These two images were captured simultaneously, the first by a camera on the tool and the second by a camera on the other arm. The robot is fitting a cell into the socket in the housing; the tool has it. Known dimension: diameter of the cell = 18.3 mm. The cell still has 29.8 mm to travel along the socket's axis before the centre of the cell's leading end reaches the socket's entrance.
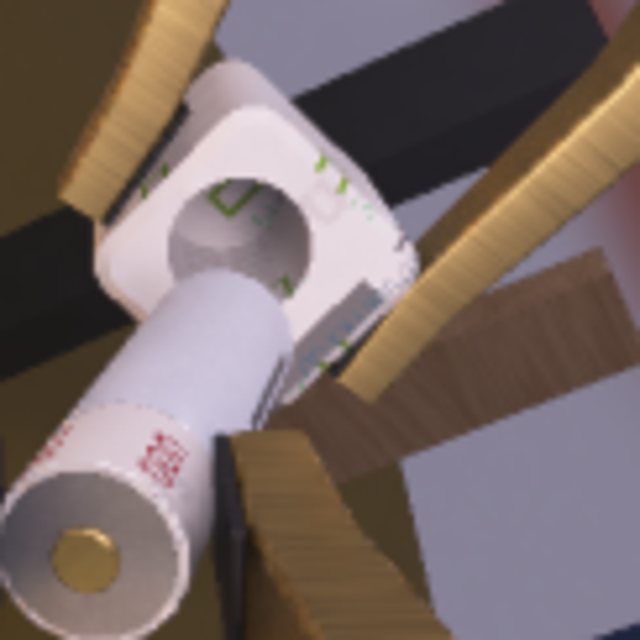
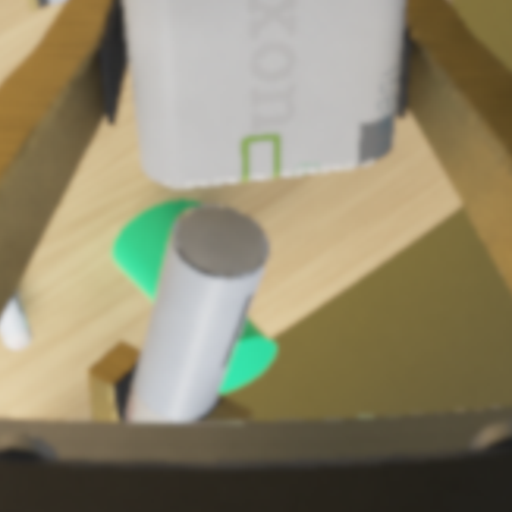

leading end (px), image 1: x=221, y=339
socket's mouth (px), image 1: x=240, y=248
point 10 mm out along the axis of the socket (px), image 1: x=246, y=269
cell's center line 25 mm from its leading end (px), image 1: x=181, y=405
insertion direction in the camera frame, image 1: [0.03, -0.44, 0.90]
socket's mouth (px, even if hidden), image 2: x=229, y=120
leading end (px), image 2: x=221, y=239
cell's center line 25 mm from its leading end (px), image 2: x=196, y=319
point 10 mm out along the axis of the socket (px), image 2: x=230, y=170
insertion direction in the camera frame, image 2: [-0.02, -0.88, -0.47]
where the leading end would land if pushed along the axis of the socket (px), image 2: x=215, y=102
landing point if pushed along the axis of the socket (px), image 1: x=206, y=268
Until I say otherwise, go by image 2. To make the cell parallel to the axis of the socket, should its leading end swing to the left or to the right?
left
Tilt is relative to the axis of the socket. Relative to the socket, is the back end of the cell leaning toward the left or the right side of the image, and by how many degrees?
Toward the left side, 13.1 degrees
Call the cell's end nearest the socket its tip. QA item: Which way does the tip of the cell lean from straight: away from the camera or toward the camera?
The tip leans 7.4° toward the camera.
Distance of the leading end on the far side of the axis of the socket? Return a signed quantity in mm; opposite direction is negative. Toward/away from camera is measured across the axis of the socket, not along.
+5.3
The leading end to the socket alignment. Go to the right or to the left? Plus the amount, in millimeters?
2.1 mm right
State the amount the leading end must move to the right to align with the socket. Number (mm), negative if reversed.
+2.1
